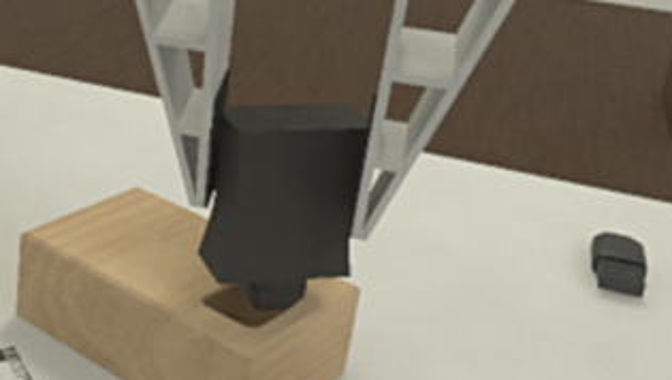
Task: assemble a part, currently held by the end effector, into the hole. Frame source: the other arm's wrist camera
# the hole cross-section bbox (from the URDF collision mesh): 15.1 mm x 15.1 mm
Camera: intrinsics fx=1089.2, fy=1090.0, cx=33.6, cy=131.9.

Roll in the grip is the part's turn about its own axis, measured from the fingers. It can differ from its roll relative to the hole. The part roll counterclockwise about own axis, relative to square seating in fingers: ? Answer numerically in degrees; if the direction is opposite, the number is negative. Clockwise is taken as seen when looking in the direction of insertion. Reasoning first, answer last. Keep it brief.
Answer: Across its tip, its midline runs from (249, 300) to (285, 298)
Square in the fingers, that would run from (247, 295) to (287, 303)
So it's rolled about 31° counterclockwise
=> +31

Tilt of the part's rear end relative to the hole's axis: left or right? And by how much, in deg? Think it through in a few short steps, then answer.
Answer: Tip at (267, 299)
30 mm back along its center line: (285, 185)
If it were straight, that would be at (285, 185)
The difference has a component of 0.0 px left
At about 4.54 px/mm, that's 0.0 / 4.54 = 0.0 mm
Its rear end leans asin(0.0 / 30) = 0° that way
=> 0°

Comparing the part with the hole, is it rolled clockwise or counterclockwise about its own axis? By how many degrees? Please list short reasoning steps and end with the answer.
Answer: Across its tip, its midline runs from (249, 300) to (285, 298)
Matched to the hole, that would run from (256, 306) to (278, 293)
So it's rolled about 33° clockwise
=> 33° clockwise

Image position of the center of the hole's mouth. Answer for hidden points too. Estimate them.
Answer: (245, 303)

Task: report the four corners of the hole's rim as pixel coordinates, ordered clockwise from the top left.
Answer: (199, 301), (237, 280), (290, 306), (252, 328)

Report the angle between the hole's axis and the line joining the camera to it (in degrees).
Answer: 60

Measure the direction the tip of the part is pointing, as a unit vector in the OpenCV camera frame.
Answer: [-0.05, 0.92, 0.39]

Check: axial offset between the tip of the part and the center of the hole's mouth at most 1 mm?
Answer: yes

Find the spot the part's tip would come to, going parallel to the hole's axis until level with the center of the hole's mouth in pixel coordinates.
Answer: (267, 300)
